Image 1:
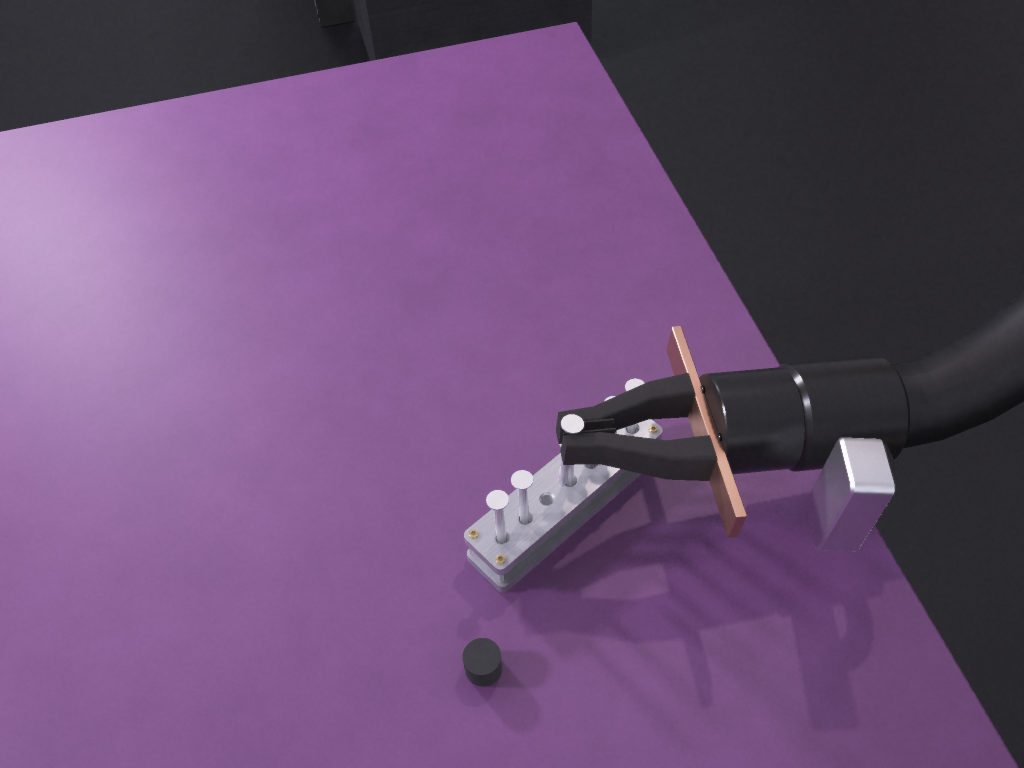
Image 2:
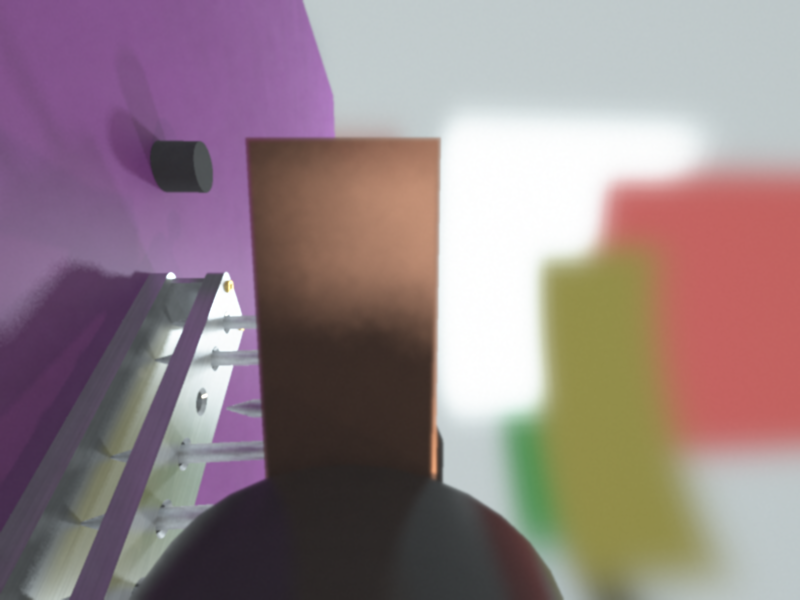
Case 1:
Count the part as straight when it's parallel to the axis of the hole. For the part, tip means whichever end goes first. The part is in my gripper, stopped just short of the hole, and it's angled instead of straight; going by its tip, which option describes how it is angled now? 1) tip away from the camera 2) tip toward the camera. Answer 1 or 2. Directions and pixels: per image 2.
1
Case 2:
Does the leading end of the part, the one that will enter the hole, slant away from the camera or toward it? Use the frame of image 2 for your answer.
away
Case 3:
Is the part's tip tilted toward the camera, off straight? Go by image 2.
No.
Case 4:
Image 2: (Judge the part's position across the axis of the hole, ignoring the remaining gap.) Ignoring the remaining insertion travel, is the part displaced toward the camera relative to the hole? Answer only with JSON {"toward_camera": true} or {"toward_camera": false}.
{"toward_camera": true}
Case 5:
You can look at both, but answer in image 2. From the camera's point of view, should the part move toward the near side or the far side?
Toward the far side.
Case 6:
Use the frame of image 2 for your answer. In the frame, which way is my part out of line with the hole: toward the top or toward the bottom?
bottom
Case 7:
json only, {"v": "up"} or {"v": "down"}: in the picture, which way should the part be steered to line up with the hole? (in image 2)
{"v": "up"}
